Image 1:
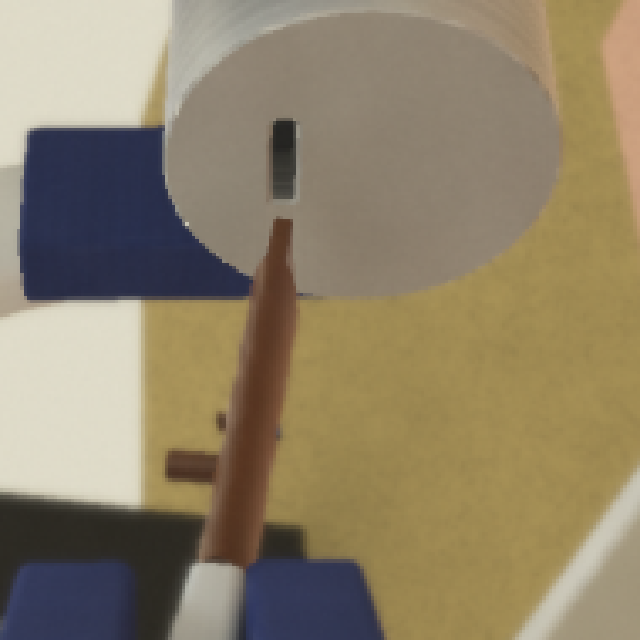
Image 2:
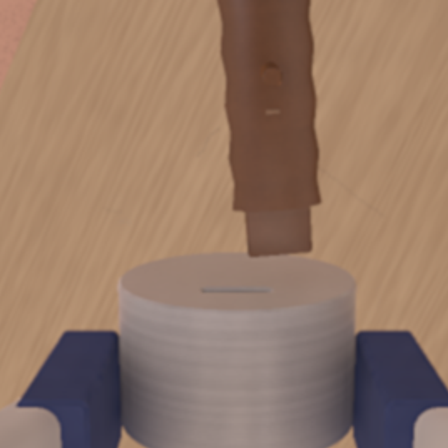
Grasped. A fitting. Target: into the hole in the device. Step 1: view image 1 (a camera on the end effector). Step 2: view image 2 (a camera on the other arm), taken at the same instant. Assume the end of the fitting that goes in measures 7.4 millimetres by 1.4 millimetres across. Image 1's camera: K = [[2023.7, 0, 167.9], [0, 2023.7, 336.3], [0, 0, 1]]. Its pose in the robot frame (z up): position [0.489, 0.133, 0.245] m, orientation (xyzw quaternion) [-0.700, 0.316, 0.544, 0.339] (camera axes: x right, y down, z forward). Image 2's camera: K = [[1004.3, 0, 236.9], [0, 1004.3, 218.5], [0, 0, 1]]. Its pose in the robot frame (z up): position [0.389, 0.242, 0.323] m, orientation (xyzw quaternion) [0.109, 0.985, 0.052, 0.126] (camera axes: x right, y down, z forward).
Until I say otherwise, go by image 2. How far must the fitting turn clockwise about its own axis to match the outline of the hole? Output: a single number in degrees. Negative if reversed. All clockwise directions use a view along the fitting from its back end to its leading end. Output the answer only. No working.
3
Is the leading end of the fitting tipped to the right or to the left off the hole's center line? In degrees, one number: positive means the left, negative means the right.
-4
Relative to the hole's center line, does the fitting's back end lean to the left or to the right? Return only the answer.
Left
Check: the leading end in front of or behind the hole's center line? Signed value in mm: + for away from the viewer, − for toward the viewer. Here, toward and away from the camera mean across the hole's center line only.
0
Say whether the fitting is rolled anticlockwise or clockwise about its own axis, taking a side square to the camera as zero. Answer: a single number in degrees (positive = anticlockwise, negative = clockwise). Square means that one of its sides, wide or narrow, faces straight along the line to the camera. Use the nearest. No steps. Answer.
4
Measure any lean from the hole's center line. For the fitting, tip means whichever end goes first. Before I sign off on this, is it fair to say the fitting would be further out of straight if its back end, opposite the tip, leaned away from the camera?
No
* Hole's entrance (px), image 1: [283, 163]
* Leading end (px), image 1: [284, 255]
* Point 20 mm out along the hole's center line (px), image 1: [285, 374]
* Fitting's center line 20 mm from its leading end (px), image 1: [247, 457]
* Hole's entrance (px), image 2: [236, 289]
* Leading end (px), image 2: [280, 253]
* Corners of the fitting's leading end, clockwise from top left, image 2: [247, 253], [311, 248], [313, 252], [248, 258]
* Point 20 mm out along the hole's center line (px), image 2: [236, 116]
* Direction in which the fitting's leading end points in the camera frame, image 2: [0.07, 0.95, 0.31]
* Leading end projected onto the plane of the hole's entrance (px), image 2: [279, 289]
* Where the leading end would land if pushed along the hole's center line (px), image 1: [284, 213]
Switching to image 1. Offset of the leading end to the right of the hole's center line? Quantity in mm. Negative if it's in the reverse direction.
0
